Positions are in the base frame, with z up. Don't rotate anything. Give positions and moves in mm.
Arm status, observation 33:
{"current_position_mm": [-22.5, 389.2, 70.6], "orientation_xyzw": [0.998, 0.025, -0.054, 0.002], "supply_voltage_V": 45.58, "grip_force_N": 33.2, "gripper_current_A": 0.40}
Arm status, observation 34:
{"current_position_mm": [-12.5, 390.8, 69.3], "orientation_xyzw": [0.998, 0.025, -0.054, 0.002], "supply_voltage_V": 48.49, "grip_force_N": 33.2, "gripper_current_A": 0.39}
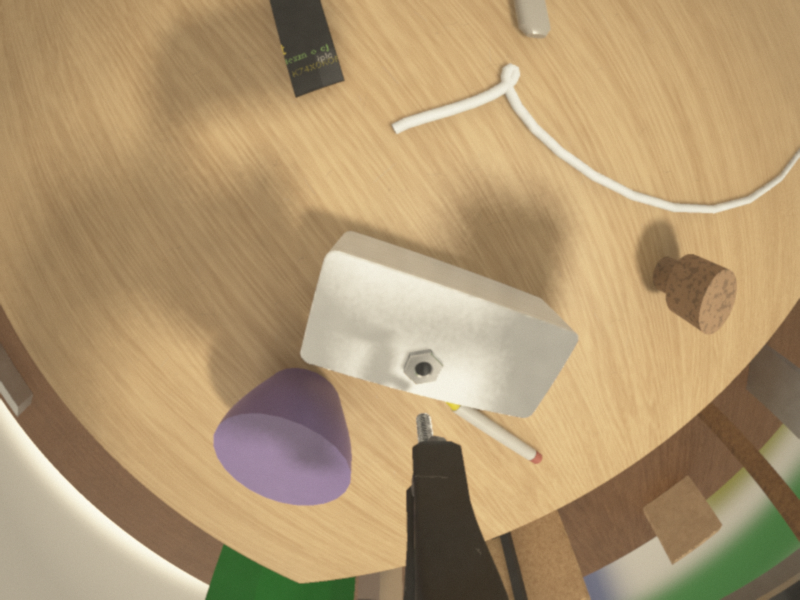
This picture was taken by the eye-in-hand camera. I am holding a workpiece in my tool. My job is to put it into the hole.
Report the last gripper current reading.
0.39 A
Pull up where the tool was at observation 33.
[-22.5, 389.2, 70.6]
